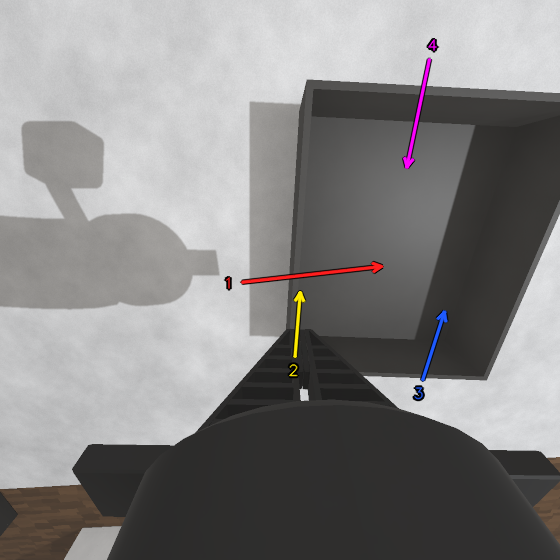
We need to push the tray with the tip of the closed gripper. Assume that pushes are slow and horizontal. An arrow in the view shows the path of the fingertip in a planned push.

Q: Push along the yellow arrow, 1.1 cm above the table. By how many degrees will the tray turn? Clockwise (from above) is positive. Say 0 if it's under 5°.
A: 13
